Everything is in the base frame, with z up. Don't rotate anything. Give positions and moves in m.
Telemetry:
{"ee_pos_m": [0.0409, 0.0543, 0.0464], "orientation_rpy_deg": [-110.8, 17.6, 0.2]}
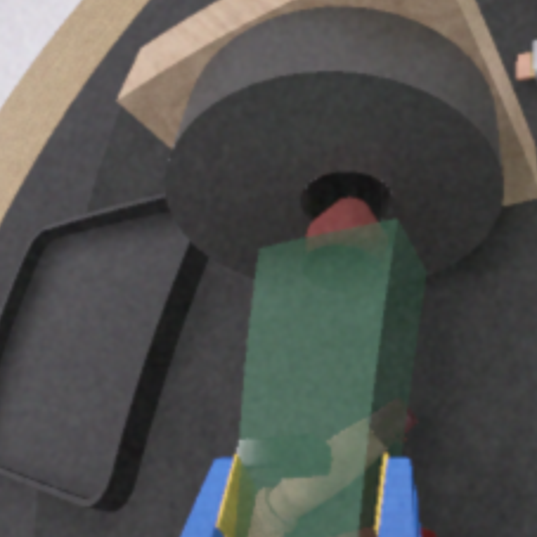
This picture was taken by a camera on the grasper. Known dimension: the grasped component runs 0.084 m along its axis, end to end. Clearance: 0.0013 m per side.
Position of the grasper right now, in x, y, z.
[0.0409, 0.0543, 0.0464]
